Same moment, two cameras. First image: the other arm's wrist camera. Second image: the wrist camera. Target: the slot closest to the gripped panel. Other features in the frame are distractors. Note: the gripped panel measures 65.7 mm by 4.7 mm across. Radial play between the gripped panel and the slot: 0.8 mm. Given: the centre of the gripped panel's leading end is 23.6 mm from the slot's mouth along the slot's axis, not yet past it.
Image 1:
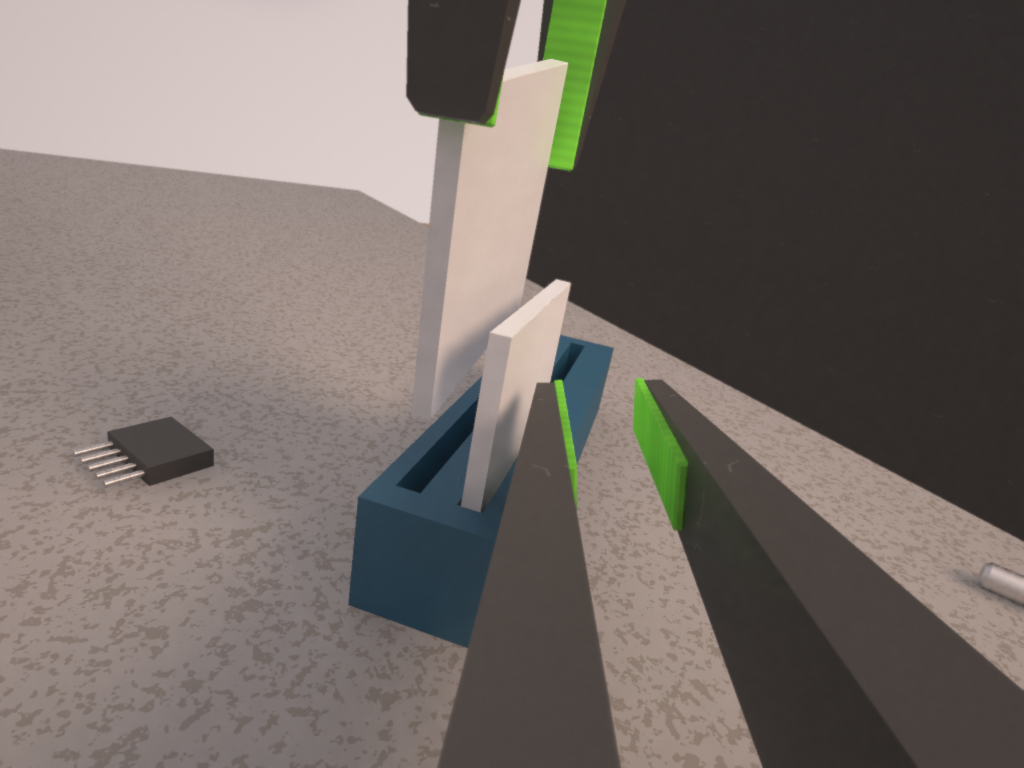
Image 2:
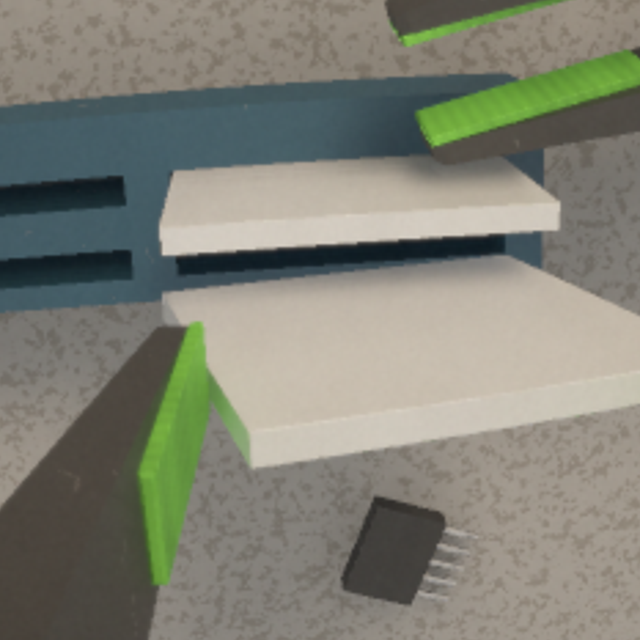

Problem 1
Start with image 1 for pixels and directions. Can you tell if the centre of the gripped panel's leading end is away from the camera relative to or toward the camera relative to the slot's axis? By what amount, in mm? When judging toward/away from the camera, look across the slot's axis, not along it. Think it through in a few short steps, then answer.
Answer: Image 1: leading end at (474, 352), slot at (458, 432)
Image 2: leading end at (342, 284), slot at (342, 249)
Let g be the gap along the axis, d the offset away from image 1's camera, and s the offset to the right in image 1
s ≈ 0.8 mm
In image 1 it looks 22.0 mm out along the axis: 0.89 g + 0.46 d = 22.0
In image 2 it looks -2.3 mm across the axis (right is positive): -1.0 d = -2.3
Solving: g = 23.5 mm, d = 2.3 mm
Final answer: 2.3 mm away
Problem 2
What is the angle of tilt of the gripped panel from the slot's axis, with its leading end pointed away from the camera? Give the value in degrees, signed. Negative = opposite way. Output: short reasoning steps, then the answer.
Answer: If it were straight, the gripped panel would be seen about 71° from end-on
It's seen about 58° from end-on
Its rear end leans 71 - 58 = 13° toward the camera, so its leading end points away from the camera
Final answer: 13
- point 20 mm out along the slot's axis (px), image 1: (469, 366)
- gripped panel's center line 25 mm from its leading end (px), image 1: (487, 267)
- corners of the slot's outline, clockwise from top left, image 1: (485, 390), (503, 395), (420, 493), (395, 485)
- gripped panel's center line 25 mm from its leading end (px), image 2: (389, 319)
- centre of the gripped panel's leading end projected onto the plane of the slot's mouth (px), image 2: (330, 249)
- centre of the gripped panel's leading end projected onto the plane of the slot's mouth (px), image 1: (462, 429)
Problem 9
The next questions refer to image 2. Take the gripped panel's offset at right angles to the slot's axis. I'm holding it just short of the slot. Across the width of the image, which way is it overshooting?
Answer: To the left.
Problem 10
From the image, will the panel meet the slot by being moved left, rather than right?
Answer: No
